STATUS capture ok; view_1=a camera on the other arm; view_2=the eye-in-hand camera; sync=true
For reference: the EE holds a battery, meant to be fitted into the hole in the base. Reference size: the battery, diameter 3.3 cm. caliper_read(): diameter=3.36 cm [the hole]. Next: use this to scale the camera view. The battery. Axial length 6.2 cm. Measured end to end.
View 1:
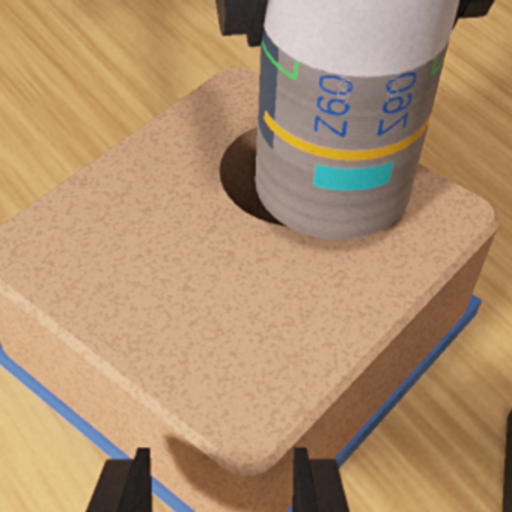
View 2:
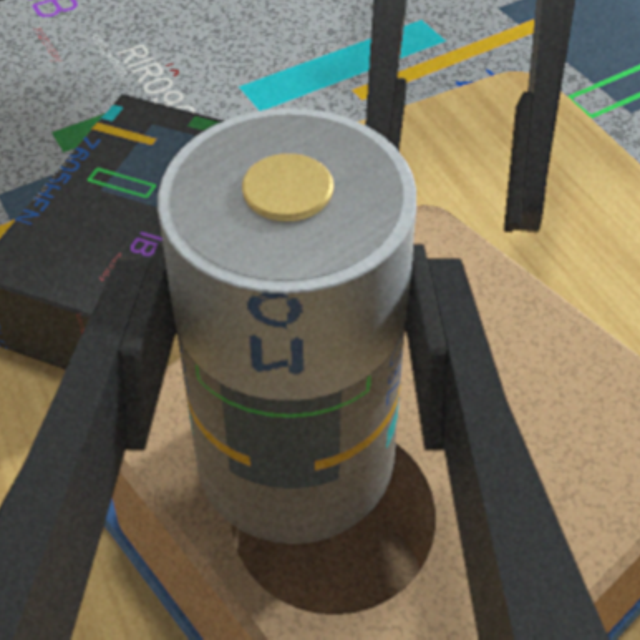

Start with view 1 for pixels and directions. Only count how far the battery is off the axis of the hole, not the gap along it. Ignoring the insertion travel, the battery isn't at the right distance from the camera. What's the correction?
Move it farther from the camera.

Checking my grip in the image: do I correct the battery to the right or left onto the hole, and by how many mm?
Left, 8 mm

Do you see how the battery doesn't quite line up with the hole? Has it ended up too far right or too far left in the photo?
It's ended up too far right.

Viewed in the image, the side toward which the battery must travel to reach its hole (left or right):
Left
